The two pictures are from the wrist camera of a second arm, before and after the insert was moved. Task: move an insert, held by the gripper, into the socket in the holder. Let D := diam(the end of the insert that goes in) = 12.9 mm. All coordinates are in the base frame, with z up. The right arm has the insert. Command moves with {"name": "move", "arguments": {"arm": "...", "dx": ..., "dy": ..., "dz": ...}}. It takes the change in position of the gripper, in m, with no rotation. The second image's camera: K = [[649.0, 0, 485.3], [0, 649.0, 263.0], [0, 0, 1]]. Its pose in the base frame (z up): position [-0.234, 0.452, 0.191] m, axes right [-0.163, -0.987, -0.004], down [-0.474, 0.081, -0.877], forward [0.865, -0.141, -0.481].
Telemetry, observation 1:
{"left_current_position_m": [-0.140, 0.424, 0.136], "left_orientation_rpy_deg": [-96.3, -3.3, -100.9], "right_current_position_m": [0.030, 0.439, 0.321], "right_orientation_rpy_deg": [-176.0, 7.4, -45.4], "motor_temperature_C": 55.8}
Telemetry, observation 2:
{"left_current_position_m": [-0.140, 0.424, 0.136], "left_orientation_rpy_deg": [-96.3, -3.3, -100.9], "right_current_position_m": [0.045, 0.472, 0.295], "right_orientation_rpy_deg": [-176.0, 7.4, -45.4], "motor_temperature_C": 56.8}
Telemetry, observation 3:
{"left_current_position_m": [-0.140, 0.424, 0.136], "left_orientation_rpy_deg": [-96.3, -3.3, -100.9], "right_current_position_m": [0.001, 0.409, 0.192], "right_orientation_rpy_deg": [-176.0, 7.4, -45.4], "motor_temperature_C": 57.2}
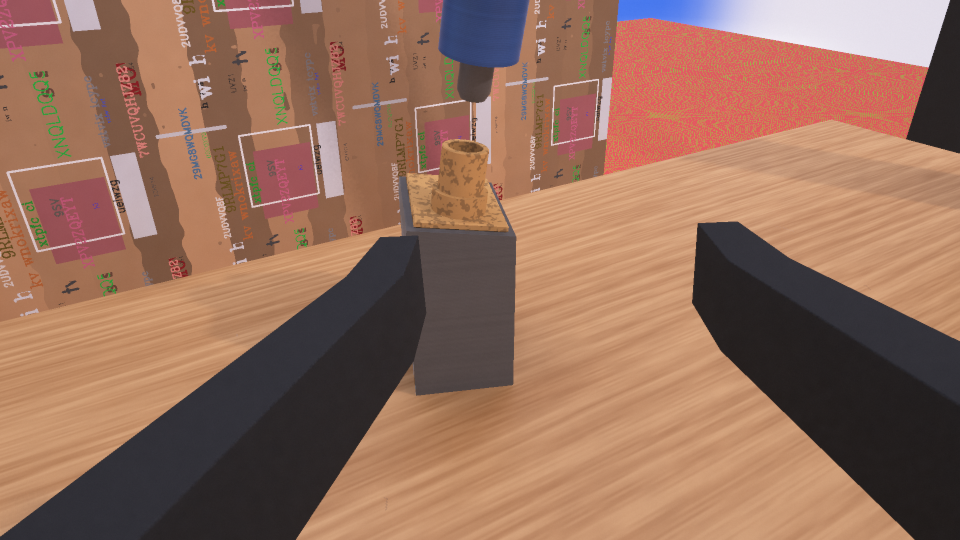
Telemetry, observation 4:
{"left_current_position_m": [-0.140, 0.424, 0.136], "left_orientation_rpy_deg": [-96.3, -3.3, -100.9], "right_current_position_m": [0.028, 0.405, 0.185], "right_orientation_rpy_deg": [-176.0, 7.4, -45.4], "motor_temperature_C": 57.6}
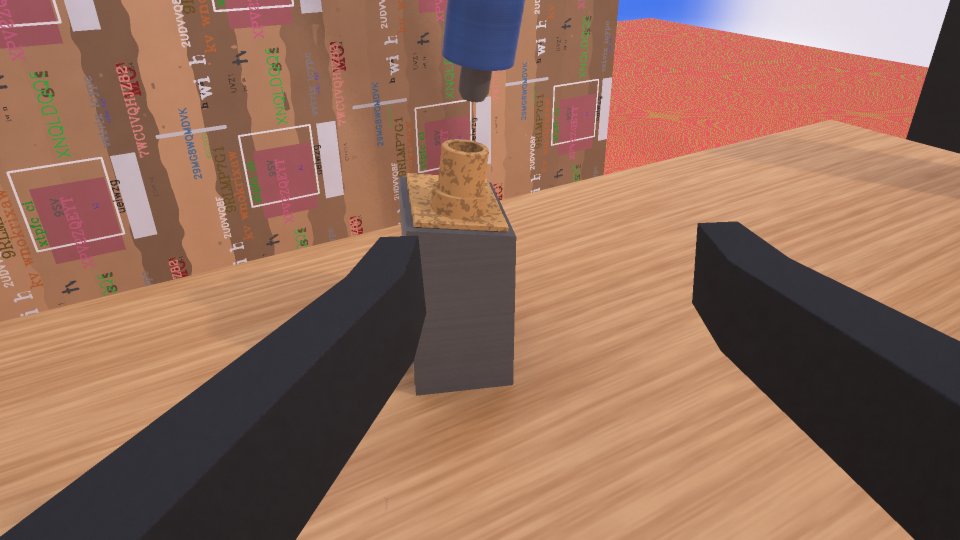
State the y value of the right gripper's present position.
0.405 m
